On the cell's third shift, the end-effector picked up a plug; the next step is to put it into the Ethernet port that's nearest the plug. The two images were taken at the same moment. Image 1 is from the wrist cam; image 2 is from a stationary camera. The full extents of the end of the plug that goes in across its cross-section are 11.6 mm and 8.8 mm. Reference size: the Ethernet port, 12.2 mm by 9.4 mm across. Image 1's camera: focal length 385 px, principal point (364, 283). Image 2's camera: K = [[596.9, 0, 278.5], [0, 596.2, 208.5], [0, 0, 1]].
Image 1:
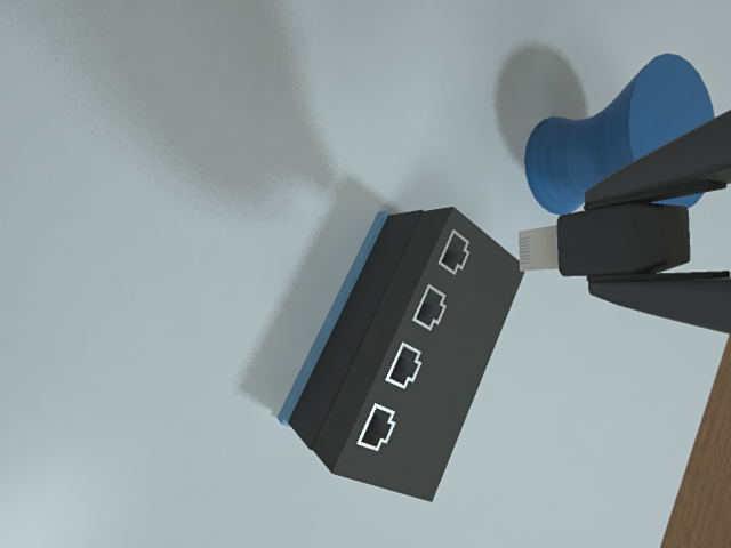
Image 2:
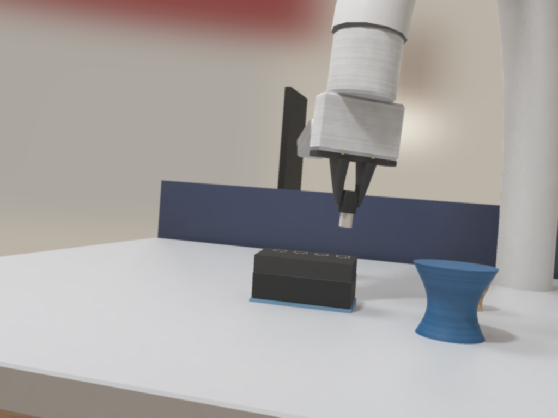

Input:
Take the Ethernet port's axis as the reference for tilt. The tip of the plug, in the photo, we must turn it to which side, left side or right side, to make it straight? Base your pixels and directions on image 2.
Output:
right

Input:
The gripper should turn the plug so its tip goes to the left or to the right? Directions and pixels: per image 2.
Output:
So the tip goes to the right.

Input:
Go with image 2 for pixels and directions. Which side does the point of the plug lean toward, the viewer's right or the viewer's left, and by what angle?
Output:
The viewer's left, 3.2°

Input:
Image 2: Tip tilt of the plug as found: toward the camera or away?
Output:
As found, the tip is tilted 4.4° toward the camera.

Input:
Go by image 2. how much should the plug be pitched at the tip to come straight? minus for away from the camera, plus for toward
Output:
-4.4°

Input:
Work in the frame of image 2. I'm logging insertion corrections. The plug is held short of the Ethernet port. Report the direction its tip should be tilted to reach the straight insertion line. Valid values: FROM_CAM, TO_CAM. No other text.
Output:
FROM_CAM
